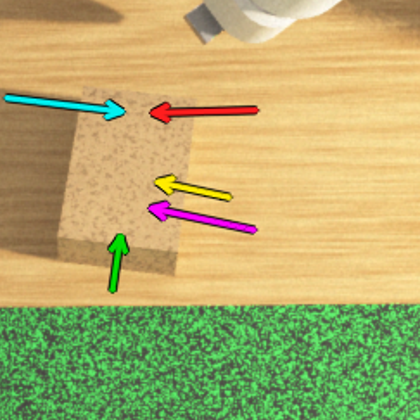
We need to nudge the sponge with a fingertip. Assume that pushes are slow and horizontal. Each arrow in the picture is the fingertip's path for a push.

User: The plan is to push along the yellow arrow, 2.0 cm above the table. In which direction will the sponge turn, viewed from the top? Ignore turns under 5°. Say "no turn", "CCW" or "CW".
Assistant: no turn
